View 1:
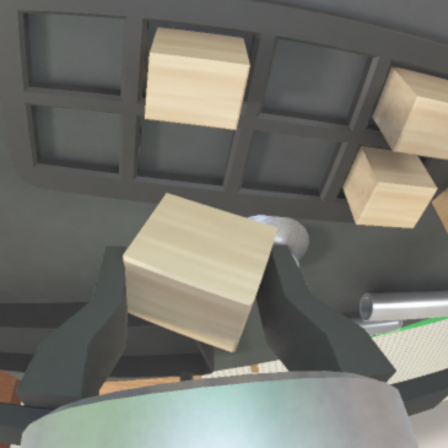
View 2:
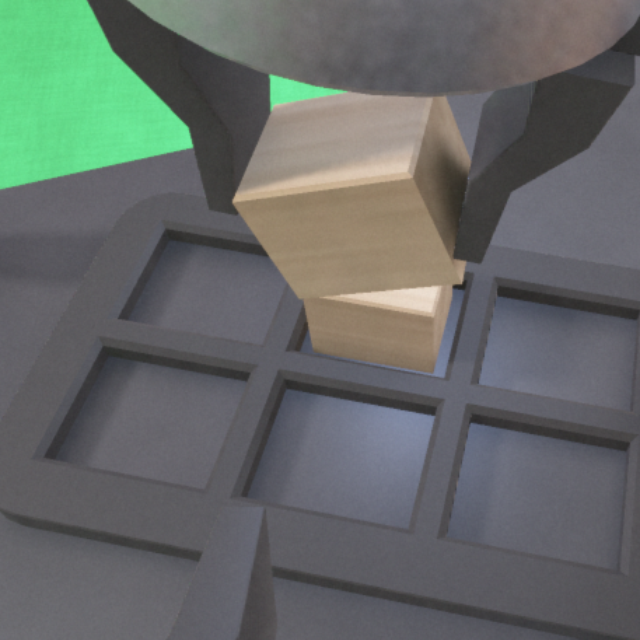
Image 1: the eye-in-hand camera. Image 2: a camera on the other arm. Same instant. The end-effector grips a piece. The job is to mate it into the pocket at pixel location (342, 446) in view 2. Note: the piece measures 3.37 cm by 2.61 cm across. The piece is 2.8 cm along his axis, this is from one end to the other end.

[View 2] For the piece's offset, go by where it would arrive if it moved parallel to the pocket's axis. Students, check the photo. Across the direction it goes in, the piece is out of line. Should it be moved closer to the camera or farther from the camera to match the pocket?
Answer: Closer

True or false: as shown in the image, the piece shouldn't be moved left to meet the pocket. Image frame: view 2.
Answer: False

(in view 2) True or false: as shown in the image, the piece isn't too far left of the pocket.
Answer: True

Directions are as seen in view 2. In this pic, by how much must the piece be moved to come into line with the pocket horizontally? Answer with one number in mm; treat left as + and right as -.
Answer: +15.8 mm

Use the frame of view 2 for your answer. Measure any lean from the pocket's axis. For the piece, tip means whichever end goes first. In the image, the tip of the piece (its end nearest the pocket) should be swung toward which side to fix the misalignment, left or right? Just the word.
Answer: left

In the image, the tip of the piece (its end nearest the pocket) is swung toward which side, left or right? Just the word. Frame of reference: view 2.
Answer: right

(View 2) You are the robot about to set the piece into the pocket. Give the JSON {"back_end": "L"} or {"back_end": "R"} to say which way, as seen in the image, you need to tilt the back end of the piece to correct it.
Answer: {"back_end": "R"}

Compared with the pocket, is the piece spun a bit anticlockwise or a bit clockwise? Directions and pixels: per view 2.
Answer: anticlockwise

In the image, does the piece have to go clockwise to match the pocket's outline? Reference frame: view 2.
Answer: Yes.

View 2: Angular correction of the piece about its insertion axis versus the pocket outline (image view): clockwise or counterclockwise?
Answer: clockwise

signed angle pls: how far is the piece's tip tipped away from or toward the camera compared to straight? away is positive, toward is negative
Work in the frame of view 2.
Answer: -7.4°
